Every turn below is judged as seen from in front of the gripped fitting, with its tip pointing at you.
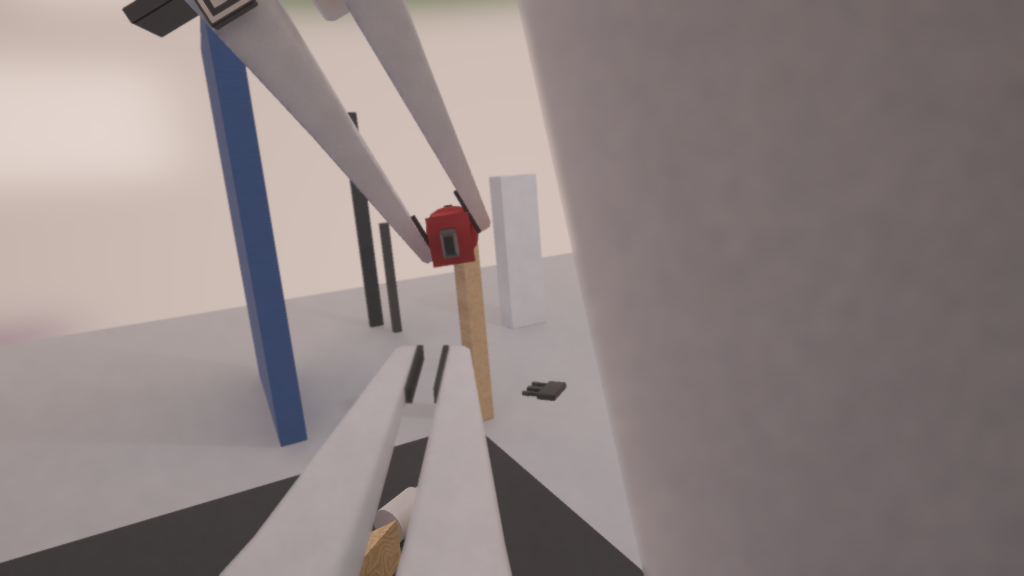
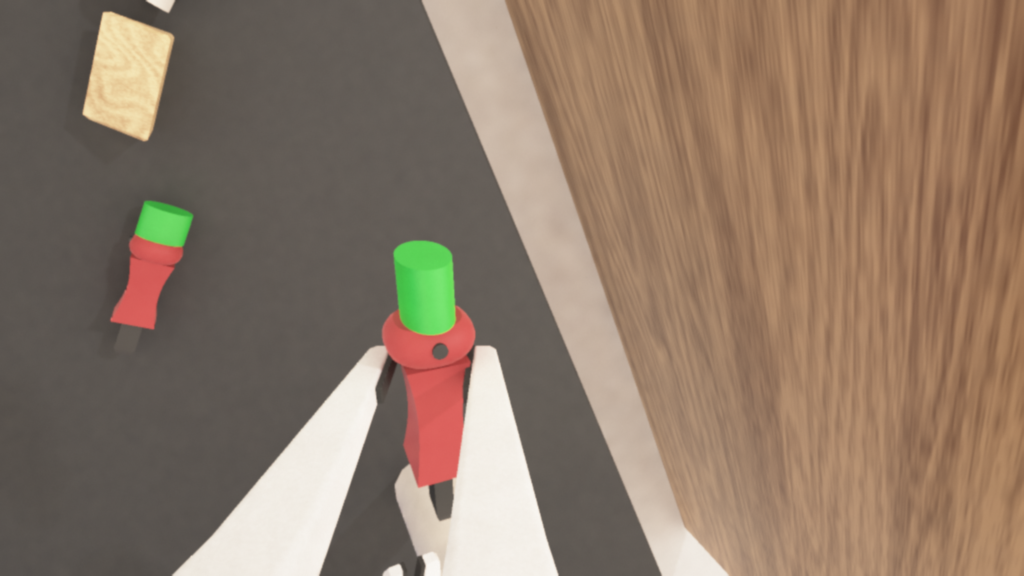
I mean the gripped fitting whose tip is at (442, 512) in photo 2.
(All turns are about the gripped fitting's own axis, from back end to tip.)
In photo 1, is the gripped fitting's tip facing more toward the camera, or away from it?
toward

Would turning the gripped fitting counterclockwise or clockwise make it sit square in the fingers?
counterclockwise
